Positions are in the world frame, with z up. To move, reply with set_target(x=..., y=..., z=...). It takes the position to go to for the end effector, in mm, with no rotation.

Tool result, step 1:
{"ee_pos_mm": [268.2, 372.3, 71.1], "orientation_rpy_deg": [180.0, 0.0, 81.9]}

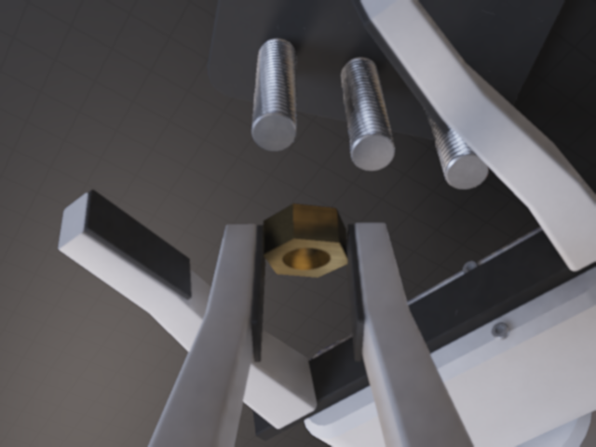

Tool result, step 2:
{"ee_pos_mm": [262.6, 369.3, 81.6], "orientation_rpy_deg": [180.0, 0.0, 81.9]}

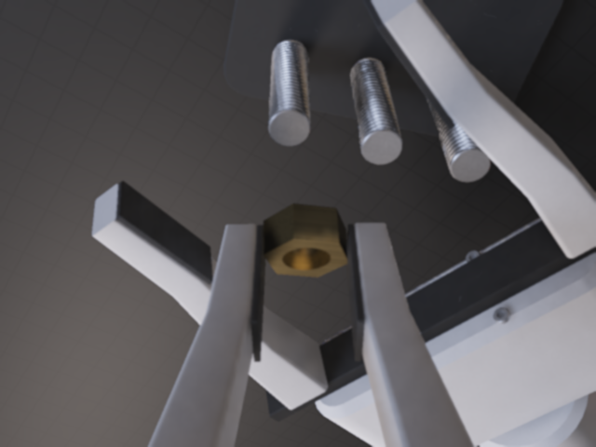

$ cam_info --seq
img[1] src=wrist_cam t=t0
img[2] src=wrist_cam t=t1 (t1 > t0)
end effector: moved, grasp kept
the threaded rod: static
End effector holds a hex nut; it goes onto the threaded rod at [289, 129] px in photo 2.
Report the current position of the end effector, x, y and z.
[262.6, 369.3, 81.6]
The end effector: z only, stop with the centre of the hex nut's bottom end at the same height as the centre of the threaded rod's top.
set_target(x=262.6, y=369.3, z=56.6)
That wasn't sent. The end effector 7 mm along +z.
set_target(x=262.6, y=369.3, z=88.6)
